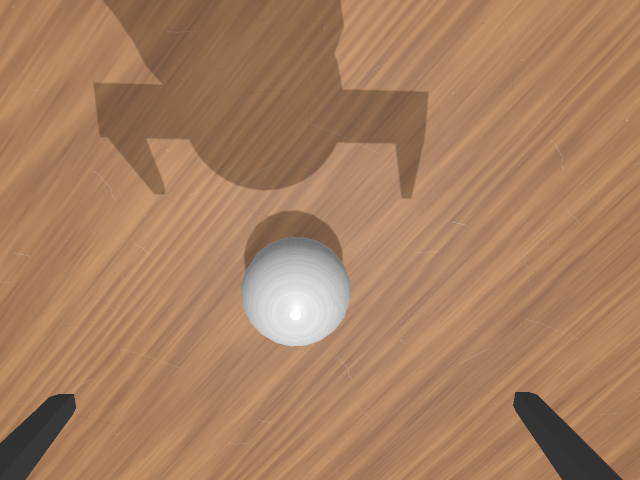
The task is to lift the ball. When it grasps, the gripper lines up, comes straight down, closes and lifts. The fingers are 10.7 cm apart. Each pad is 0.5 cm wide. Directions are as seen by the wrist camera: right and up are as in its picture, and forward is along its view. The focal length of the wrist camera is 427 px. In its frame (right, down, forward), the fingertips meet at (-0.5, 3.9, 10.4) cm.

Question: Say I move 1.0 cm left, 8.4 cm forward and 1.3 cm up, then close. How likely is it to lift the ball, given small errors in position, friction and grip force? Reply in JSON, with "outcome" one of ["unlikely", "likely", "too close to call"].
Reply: {"outcome": "likely"}

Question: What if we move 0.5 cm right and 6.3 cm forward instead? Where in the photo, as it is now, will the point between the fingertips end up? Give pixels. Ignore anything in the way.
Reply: (320, 339)

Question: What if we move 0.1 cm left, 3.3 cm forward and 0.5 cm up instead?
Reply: (301, 346)
